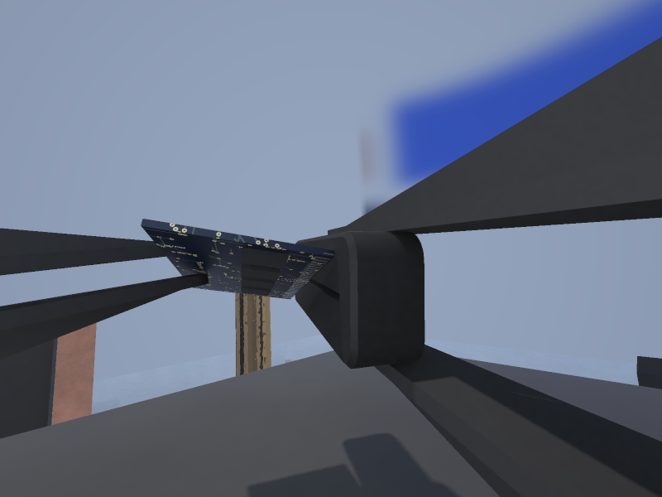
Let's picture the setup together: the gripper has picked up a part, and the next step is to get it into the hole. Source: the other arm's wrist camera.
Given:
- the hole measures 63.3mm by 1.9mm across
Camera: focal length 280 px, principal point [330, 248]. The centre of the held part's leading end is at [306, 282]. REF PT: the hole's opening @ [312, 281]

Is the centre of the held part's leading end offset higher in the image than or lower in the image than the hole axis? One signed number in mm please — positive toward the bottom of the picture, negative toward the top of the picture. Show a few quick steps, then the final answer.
Leading end at [306, 282], hole at [312, 281]
Gap along the axis ≈ 2.1 mm
Pushed straight in, it lands at [312, 282]
Its miss has a component of 0.2 px toward the bottom of the picture
Scale that way ≈ 3.03 px/mm
Offset = 0.2 / 3.03 = 0.1 mm
Final answer: 0.1

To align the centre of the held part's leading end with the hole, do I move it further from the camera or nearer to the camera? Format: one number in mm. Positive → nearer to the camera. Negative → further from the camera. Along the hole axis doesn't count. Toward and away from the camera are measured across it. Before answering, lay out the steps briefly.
Leading end at [306, 282], hole at [312, 281]
Gap along the axis ≈ 2.1 mm
Pushed straight in, it lands at [312, 282]
Its miss has a component of 0.0 px further from the camera
Scale that way ≈ 0.57 px/mm
Offset = 0.0 / 0.57 = 0.0 mm
Final answer: 0.0

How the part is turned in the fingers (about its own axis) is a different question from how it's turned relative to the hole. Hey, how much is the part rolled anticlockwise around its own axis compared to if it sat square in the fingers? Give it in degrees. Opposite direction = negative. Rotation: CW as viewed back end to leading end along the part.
19

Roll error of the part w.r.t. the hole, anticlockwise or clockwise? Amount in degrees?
19° anticlockwise

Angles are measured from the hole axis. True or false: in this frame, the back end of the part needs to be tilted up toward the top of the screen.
False

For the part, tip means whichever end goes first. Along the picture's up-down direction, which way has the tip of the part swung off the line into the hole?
Downward
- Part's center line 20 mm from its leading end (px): [243, 274]
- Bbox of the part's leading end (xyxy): [290, 252, 333, 298]
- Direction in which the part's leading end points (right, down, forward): [0.95, 0.16, 0.25]
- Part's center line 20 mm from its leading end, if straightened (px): [242, 284]
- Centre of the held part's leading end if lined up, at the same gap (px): [306, 282]
